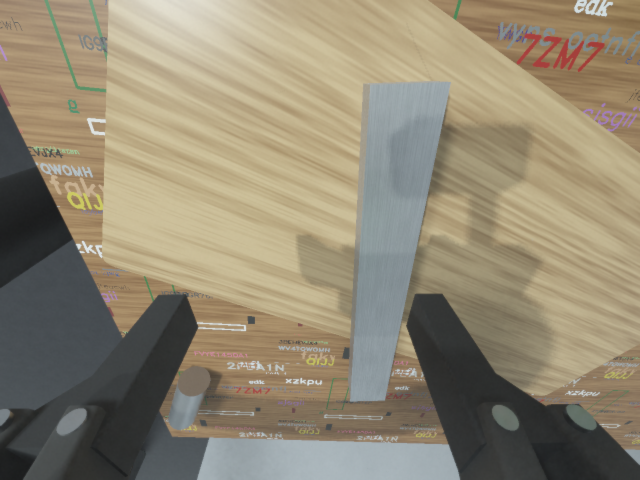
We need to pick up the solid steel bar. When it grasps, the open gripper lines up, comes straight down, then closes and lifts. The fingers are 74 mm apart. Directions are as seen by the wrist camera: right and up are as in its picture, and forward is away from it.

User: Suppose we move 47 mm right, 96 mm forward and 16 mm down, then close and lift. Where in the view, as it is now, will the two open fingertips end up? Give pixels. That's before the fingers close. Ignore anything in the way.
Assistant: (325, 296) and (429, 295)

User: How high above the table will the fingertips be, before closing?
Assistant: 12 mm

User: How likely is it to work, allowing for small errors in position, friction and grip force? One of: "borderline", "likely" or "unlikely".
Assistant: likely

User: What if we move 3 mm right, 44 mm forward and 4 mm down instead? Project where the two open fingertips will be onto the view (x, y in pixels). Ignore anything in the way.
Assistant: (242, 294) and (386, 294)

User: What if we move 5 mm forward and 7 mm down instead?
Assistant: (199, 329) and (405, 328)

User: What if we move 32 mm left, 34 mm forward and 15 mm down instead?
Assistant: (159, 323) and (316, 323)
